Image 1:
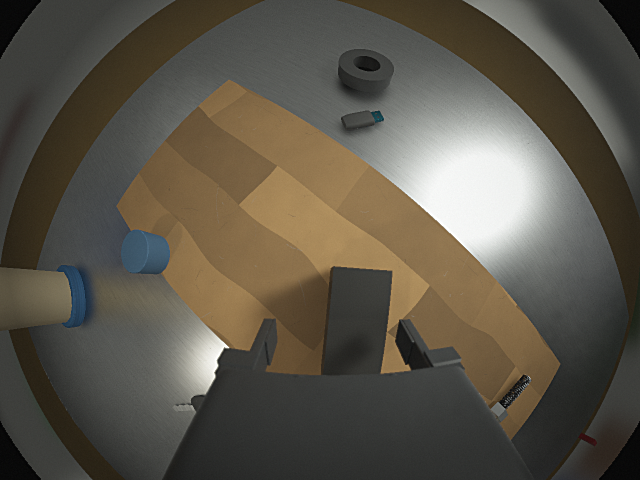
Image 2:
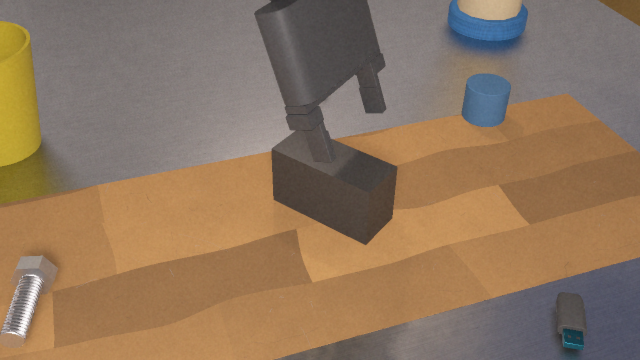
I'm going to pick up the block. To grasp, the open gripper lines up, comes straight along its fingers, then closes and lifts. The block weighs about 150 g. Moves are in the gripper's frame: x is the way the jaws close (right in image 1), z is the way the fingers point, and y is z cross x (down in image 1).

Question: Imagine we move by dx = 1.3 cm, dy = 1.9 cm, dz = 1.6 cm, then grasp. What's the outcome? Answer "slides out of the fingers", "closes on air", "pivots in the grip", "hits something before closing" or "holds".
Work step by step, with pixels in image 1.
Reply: Open fingertips: (302, 340) and (403, 339)
Their height above the table: 4.4 cm
Way in: clear.
The fingers overlap it by 0.9 cm from their tips.
Width at the pads: 3.8 cm
Once gripped, the pads press on it head-on.
Weight: about 150 g
Center of mass: (352, 328)
The pads can hold that.
Answer: holds

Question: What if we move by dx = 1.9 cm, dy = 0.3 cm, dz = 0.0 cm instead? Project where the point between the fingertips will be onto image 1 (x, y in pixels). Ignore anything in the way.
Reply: (370, 336)

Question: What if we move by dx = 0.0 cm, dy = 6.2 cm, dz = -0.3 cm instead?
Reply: (332, 403)

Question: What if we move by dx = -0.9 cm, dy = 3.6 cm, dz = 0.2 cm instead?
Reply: (320, 374)

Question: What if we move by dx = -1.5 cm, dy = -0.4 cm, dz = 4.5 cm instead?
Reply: (314, 292)
